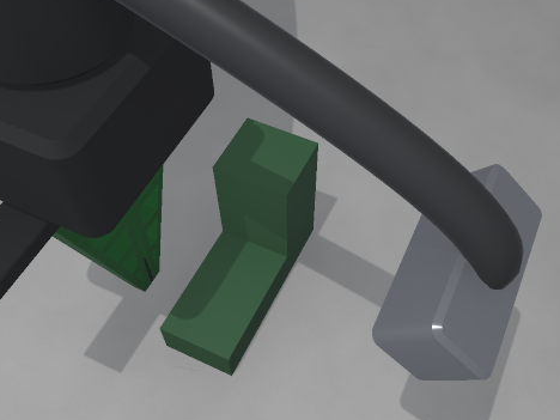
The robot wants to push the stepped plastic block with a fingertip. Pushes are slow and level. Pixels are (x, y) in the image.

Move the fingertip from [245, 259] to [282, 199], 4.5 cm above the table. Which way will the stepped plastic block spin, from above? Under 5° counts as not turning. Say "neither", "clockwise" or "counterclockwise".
counterclockwise

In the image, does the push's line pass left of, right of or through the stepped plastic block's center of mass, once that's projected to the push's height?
Right of it
